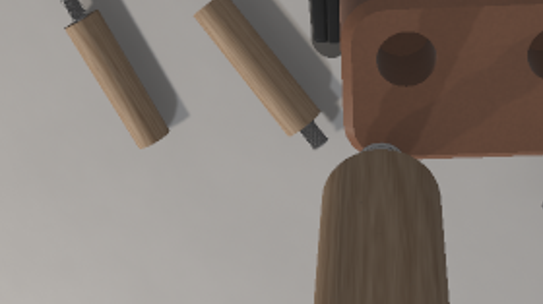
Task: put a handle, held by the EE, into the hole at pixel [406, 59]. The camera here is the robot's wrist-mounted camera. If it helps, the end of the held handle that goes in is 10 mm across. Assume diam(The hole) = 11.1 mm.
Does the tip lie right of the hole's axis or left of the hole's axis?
Left

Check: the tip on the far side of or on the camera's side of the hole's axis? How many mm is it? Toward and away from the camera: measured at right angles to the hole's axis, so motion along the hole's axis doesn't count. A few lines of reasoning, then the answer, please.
Tip at (381, 164), hole at (406, 59)
Gap along the axis ≈ 1.2 mm
Pushed straight in, it lands at (380, 161)
Its miss has a component of 97.9 px away from the camera
Scale that way ≈ 4.74 px/mm
Offset = 97.9 / 4.74 = 20.7 mm
=> 20.7 mm to the far side

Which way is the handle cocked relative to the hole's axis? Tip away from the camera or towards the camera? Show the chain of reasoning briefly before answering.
Tip at (381, 164)
30 mm back along its center line: (381, 250)
If it were straight, that would be at (389, 253)
The difference has a component of 4.0 px towards the camera
At about 5.0 px/mm, that's 4.0 / 5.0 = 0.8 mm
Its back end leans asin(0.8 / 30) = 2° that way, so its tip points away from the camera
=> Away

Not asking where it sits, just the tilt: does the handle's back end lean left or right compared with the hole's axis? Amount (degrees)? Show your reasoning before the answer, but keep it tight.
Tip at (381, 164)
30 mm back along its center line: (381, 250)
If it were straight, that would be at (389, 253)
The difference has a component of 7.7 px left
At about 6.02 px/mm, that's 7.7 / 6.02 = 1.3 mm
Its back end leans asin(1.3 / 30) = 2° that way, so its tip points right
=> 2 degrees left
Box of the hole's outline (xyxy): [376, 31, 436, 86]
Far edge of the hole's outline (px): (409, 86)
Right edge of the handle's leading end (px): (406, 161)
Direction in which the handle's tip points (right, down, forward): [0.07, -0.44, 0.90]
